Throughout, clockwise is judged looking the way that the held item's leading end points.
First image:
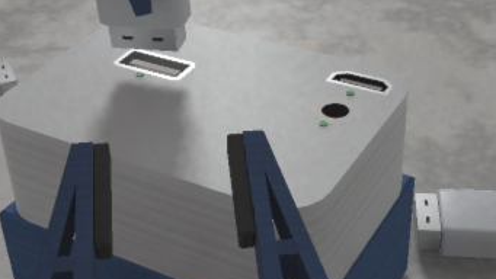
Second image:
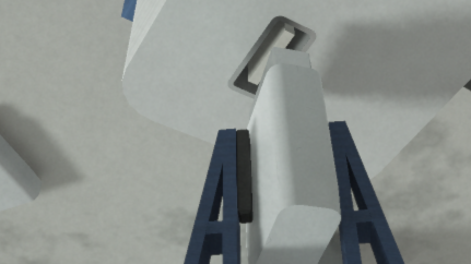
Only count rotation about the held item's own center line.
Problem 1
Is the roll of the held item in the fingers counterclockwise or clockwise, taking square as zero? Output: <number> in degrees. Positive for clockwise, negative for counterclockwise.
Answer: 19
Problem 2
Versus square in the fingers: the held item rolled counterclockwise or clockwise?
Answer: clockwise
